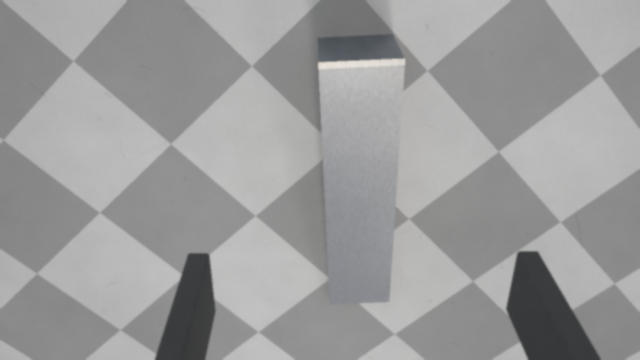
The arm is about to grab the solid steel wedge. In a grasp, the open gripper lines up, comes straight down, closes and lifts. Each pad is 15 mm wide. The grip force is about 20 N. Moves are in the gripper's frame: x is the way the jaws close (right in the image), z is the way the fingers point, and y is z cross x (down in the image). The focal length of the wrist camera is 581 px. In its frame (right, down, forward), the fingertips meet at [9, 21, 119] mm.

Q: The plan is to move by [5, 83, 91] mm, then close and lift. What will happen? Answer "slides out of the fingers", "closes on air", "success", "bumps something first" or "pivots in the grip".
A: closes on air

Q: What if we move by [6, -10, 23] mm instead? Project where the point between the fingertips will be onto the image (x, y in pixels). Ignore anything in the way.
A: [383, 181]
